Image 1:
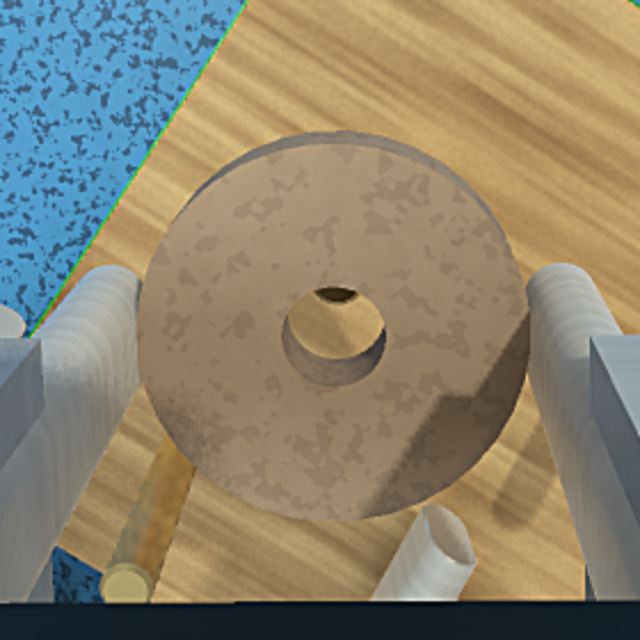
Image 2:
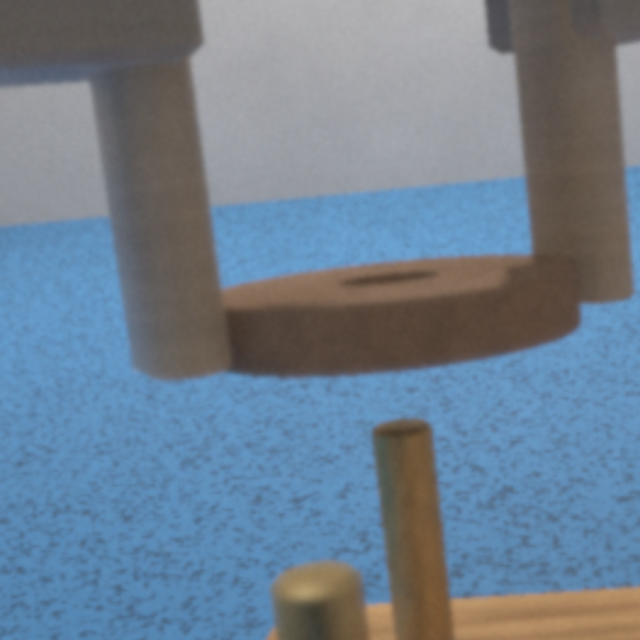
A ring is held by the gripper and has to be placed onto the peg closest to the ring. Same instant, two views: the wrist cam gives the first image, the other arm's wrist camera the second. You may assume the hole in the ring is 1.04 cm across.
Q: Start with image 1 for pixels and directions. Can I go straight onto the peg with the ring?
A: Yes. It's lined up and straight, so guide it straight on.
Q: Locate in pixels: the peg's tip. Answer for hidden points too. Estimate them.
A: [337, 279]
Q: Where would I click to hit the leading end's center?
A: [336, 312]
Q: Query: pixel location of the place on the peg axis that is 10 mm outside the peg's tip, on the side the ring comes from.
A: [333, 313]
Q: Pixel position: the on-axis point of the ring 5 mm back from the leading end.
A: [334, 331]
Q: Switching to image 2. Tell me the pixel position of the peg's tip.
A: [401, 423]
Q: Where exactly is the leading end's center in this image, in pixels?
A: [395, 339]
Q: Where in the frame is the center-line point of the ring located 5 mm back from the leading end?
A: [390, 292]
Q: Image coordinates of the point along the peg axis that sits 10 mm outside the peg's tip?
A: [390, 331]
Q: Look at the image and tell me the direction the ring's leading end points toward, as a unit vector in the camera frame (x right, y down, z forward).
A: [0.09, 0.98, 0.18]
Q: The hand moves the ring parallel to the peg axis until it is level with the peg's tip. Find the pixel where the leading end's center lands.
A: [404, 423]
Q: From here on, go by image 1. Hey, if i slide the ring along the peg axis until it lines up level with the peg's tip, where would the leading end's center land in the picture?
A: [340, 281]
